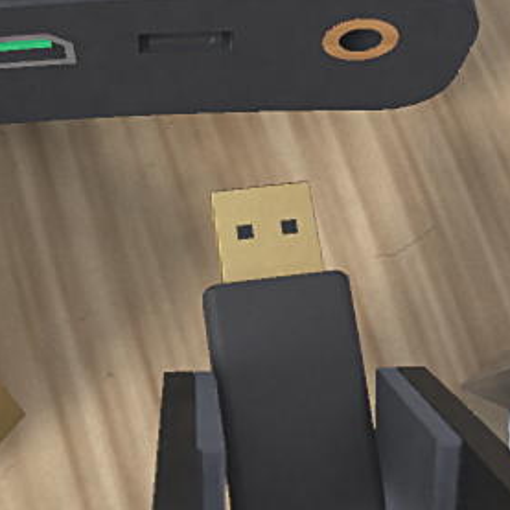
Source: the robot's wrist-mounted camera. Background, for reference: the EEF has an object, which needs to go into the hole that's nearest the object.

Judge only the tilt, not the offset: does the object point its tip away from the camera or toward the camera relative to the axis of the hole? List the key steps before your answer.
Tip at (258, 192)
30 mm back along its center line: (296, 435)
If it were straight, that would be at (277, 436)
The difference has a component of 1.6 px away from the camera
At about 1.45 px/mm, that's 1.6 / 1.45 = 1.1 mm
Its rear end leans asin(1.1 / 30) = 2° that way, so its tip points toward the camera
Final answer: Toward
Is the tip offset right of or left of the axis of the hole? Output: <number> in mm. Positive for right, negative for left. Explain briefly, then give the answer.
Tip at (258, 192), hole at (185, 42)
Gap along the axis ≈ 22.3 mm
Pushed straight in, it lands at (244, 38)
Its miss has a component of 58.9 px right
Scale that way ≈ 7.67 px/mm
Offset = 58.9 / 7.67 = 7.7 mm
Final answer: 7.7
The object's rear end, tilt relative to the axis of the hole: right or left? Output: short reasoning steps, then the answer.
Tip at (258, 192)
30 mm back along its center line: (296, 435)
If it were straight, that would be at (277, 436)
The difference has a component of 19.9 px right
At about 8.75 px/mm, that's 19.9 / 8.75 = 2.3 mm
Its rear end leans asin(2.3 / 30) = 4° that way, so its tip points left
Final answer: Right
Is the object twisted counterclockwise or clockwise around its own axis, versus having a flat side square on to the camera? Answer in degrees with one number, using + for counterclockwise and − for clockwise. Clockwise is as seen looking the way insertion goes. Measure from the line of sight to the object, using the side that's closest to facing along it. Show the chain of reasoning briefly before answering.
Across its tip, its midline runs from (209, 197) to (307, 186)
Square to the camera, that would run from (210, 200) to (307, 184)
So it's rolled about 7° clockwise
Final answer: -7
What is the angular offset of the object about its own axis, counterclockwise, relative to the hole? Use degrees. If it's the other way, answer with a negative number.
2
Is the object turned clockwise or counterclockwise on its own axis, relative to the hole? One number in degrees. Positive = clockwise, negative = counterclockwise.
-2
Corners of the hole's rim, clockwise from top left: (137, 34), (234, 30), (232, 50), (138, 53)
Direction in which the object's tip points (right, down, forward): [-0.13, -0.98, 0.17]
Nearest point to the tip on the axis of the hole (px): (195, 195)
